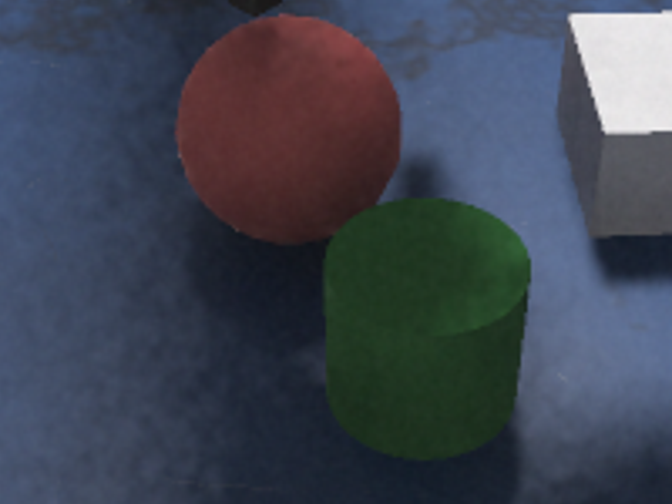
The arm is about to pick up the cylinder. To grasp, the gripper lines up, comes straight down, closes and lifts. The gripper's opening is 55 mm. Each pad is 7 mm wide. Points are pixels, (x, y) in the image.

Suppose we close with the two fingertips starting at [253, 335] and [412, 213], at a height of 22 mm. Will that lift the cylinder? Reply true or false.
false
